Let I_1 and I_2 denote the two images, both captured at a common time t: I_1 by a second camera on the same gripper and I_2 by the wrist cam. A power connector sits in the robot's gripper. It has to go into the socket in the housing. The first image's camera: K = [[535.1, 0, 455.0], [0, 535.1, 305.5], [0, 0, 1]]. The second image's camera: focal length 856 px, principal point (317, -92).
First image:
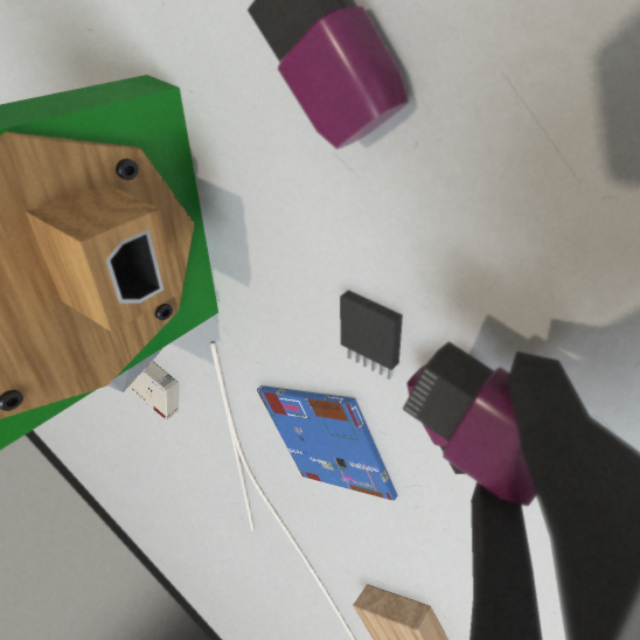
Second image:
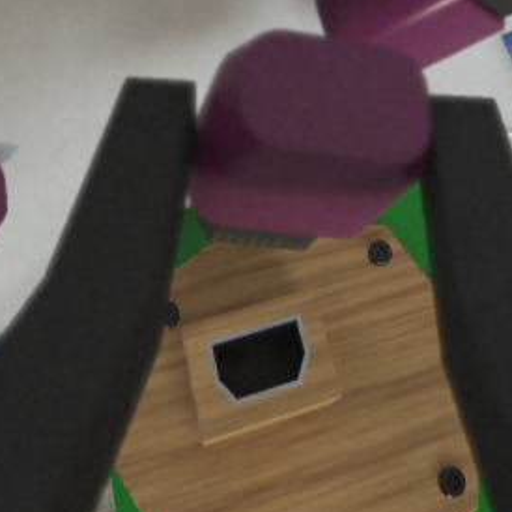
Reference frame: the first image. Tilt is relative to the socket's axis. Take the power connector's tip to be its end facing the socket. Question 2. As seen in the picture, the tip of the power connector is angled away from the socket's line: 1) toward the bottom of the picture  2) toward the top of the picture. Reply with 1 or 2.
2

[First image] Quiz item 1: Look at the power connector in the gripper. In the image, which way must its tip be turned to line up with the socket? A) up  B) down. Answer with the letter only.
B

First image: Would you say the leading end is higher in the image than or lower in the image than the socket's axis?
Higher

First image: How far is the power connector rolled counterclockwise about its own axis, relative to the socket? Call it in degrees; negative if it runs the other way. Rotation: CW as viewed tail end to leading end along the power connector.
-18.6
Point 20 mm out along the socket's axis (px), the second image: (268, 347)
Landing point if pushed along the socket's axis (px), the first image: (163, 243)
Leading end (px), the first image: (423, 379)
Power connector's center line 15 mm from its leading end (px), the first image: (473, 413)
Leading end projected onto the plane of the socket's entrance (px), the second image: (230, 317)

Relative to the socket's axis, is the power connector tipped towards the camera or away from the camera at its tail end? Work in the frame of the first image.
Away

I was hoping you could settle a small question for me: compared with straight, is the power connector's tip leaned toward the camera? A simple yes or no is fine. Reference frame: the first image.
Yes
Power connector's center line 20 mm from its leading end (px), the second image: (296, 152)
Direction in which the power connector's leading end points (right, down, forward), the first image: [-0.83, -0.53, 0.19]
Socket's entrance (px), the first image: (135, 271)
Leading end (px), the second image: (258, 204)
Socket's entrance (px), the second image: (261, 360)
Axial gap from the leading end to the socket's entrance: 91.5 mm

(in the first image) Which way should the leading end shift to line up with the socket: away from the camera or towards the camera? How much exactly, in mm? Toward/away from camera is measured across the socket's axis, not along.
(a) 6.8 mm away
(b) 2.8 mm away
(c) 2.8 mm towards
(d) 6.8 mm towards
c

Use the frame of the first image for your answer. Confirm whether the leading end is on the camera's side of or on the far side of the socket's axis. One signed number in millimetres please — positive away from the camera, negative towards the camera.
2.8
